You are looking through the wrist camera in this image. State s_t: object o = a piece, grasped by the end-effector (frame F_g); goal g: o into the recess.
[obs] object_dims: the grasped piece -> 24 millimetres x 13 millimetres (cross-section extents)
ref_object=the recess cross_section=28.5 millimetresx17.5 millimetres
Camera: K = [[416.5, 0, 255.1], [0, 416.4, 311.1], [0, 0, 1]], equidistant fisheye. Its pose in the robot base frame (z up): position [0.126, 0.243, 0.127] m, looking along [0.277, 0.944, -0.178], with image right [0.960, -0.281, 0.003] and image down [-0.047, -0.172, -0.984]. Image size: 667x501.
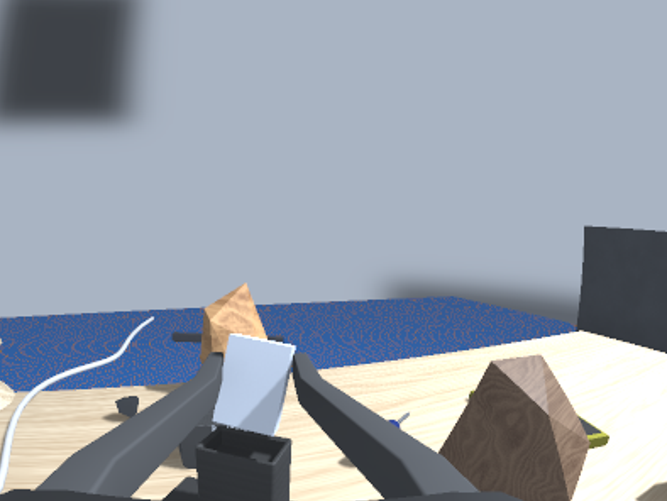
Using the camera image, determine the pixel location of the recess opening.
(244, 443)

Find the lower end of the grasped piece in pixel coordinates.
(246, 426)

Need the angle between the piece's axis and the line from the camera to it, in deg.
76

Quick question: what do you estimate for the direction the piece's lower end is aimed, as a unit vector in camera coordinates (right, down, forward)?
[-0.20, 0.98, -0.03]

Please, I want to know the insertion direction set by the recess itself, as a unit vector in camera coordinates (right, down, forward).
[0.00, 0.98, 0.18]

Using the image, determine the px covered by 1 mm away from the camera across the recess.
1.2

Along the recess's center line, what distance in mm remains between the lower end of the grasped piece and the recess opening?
6.5 mm

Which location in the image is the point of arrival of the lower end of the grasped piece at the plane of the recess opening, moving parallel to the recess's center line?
(246, 440)

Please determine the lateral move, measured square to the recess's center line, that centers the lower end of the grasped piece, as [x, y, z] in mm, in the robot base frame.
[-1.3, -1.9, 0.0]

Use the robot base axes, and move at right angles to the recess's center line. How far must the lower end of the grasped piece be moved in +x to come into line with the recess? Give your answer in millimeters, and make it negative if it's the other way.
-1.3

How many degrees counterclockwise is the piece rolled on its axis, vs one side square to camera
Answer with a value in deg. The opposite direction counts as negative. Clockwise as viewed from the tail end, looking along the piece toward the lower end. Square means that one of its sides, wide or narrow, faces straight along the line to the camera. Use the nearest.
-10

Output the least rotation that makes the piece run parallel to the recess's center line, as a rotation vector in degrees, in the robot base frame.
[8, -14, 0]

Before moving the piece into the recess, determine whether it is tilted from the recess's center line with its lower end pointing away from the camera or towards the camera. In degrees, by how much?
12 degrees towards

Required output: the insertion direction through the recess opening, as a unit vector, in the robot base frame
[0.00, 0.00, -1.00]

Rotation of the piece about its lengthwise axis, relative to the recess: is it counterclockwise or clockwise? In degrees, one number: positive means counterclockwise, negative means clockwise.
10

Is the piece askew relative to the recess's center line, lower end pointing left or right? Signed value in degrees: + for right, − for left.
-12

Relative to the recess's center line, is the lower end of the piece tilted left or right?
Left

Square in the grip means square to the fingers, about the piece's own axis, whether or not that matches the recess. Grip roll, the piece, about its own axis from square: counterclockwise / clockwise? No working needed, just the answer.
Clockwise
